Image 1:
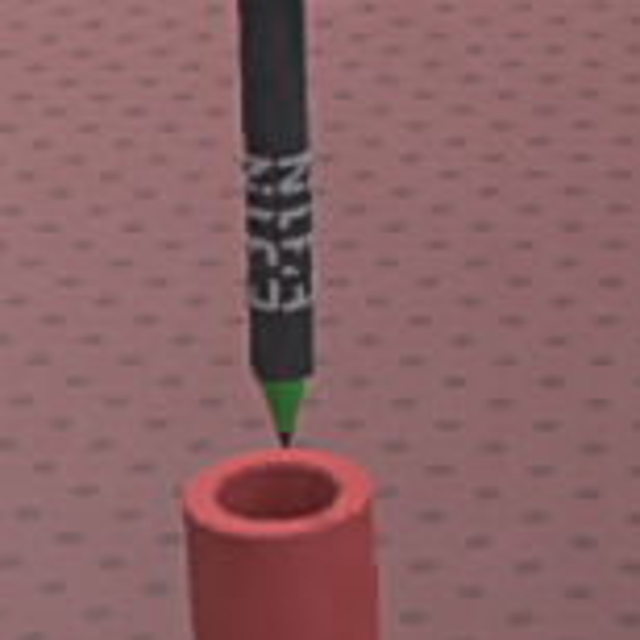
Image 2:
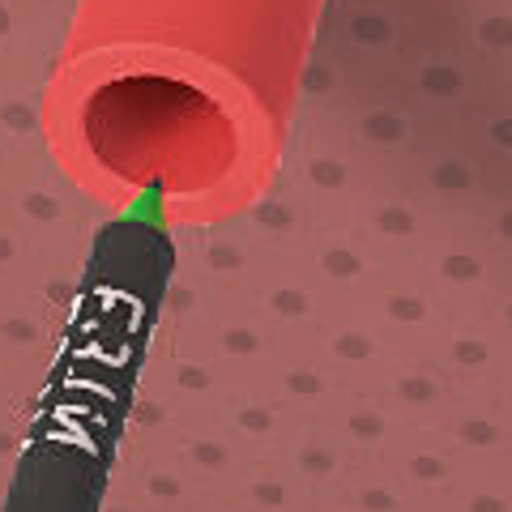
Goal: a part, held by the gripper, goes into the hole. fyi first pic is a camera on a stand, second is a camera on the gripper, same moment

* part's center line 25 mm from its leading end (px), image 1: (279, 253)
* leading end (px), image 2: (157, 180)
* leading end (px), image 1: (285, 447)
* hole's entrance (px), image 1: (277, 490)
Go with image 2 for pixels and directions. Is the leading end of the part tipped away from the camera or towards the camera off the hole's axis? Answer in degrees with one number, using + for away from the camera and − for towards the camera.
3
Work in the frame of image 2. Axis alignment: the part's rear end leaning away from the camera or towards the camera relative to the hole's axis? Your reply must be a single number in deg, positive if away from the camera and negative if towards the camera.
-3
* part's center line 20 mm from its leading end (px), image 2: (110, 325)
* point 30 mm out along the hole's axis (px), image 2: (83, 365)
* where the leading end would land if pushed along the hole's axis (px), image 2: (171, 138)
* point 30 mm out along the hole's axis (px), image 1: (264, 264)
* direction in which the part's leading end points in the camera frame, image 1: [0.03, 0.89, 0.46]
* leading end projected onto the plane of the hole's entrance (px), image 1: (287, 490)
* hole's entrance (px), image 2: (158, 139)
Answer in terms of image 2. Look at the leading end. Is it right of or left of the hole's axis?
right
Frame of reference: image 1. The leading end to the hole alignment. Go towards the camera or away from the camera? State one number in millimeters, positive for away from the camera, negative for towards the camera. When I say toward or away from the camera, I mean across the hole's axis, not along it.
0.1
